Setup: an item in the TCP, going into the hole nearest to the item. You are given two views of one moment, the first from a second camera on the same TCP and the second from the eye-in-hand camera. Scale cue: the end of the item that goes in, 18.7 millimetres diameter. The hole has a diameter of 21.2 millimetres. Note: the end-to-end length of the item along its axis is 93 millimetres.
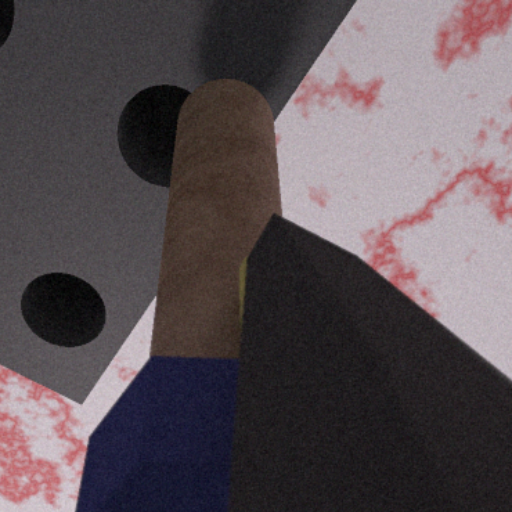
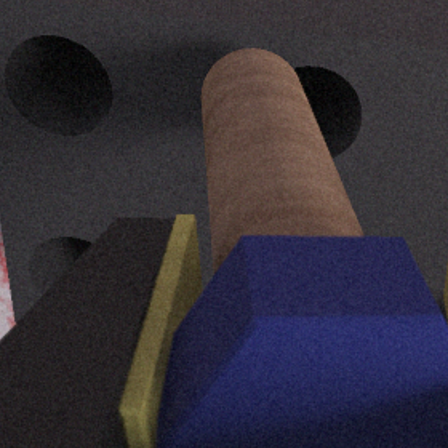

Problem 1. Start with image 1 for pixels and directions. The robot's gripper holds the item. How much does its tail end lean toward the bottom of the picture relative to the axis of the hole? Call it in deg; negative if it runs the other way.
+10
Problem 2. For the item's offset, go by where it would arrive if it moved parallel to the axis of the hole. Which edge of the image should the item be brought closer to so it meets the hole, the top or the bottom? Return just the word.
bottom
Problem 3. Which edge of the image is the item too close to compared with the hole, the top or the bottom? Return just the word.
top
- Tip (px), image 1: [225, 128]
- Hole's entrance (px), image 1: [167, 138]
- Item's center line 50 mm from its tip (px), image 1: [223, 287]
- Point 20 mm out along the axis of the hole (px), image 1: [159, 168]
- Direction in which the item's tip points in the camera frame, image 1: [0.01, -0.73, 0.68]
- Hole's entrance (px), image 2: [310, 116]
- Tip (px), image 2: [252, 99]
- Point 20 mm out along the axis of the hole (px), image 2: [307, 162]
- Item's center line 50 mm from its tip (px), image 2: [281, 222]
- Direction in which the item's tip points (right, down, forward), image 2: [-0.15, -0.52, 0.84]
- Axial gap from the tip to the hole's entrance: 12.1 mm
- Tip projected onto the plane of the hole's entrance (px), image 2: [257, 74]
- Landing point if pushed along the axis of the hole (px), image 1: [226, 112]
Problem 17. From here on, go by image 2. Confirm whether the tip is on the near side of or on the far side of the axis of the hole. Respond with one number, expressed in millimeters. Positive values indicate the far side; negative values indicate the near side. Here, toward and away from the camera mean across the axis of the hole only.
-7.3
